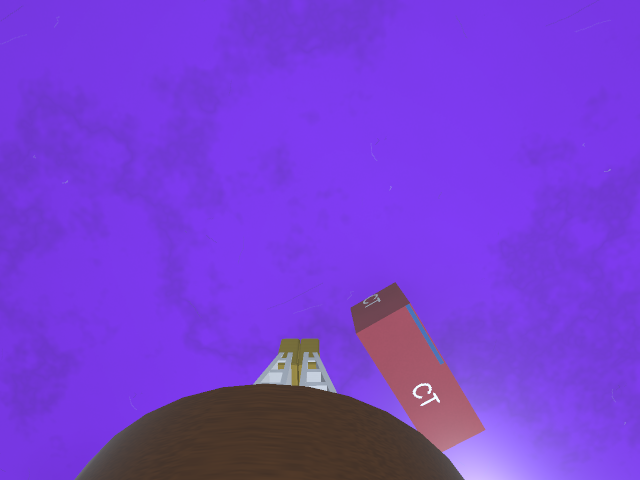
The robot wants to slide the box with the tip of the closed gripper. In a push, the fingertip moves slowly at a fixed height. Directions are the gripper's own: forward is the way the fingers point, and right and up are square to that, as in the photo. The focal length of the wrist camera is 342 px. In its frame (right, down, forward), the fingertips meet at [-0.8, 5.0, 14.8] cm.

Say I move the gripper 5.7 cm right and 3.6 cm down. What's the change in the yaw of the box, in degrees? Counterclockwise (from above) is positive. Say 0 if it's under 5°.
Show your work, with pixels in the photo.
The push goes from [300, 354] to [428, 426].
In the photo, it goes mostly right.
The center of mass is at [413, 364]. Projected to the push's height, it's at [415, 368].
The push's line passes below the center of mass.
Pushing right, below the center of mass, turns it counterclockwise.
Answer: 17
